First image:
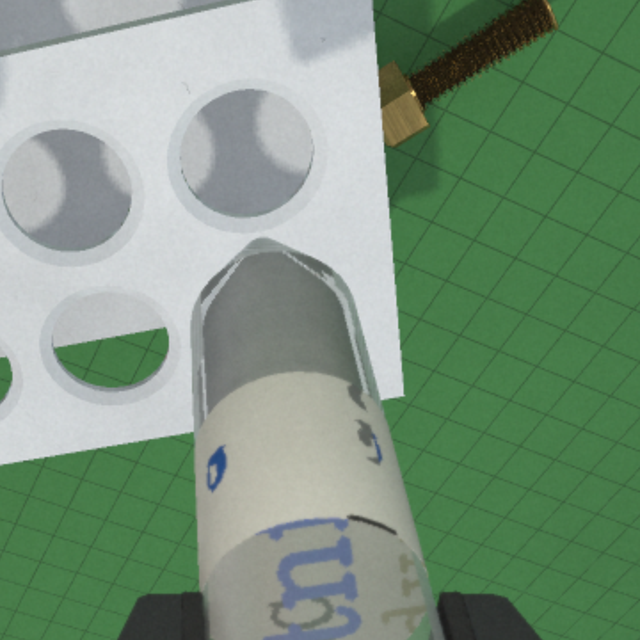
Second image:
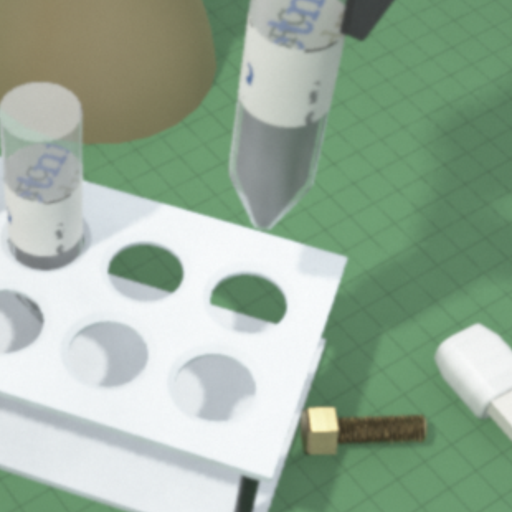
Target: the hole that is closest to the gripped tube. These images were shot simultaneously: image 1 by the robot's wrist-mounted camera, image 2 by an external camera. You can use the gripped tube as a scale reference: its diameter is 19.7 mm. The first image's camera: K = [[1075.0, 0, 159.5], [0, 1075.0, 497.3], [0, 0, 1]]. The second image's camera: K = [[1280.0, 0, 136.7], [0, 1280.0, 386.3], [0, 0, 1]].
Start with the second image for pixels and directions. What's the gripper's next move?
It's lined up and straight, so slide it straight in.
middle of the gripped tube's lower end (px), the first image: (262, 254)
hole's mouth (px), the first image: (247, 159)
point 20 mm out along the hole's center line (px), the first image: (256, 220)
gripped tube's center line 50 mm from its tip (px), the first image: (300, 506)
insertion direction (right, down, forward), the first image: [0.00, -0.66, 0.76]
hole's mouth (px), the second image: (249, 298)
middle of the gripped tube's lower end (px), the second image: (263, 222)
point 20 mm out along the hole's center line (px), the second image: (257, 249)
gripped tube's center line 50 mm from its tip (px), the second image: (290, 64)
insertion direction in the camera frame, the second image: [-0.03, 0.55, 0.83]
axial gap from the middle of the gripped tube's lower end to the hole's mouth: 29.8 mm
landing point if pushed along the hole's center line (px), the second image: (250, 298)
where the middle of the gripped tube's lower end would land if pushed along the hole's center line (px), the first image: (248, 159)
